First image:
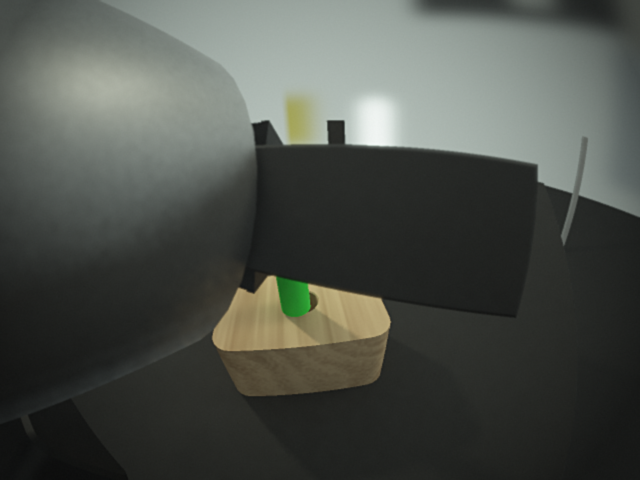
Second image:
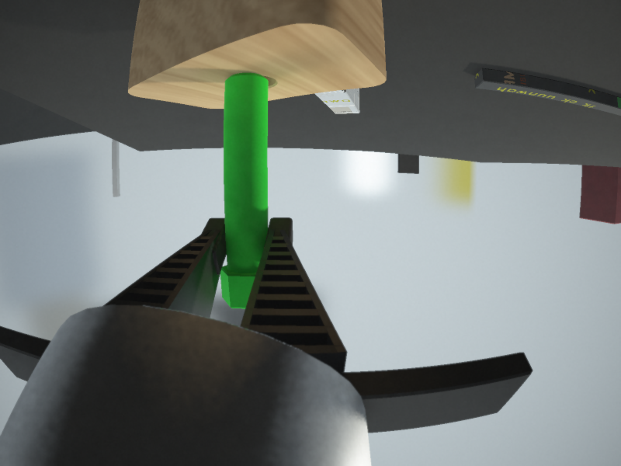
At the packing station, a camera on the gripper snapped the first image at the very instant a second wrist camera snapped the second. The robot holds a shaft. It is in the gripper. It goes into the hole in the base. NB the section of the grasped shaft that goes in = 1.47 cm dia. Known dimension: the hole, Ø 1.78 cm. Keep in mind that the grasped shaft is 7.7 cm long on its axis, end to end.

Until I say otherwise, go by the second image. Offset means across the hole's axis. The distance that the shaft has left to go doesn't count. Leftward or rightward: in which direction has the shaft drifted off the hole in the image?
Leftward
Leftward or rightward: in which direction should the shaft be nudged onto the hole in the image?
Rightward
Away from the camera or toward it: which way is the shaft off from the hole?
toward
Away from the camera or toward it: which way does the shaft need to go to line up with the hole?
away
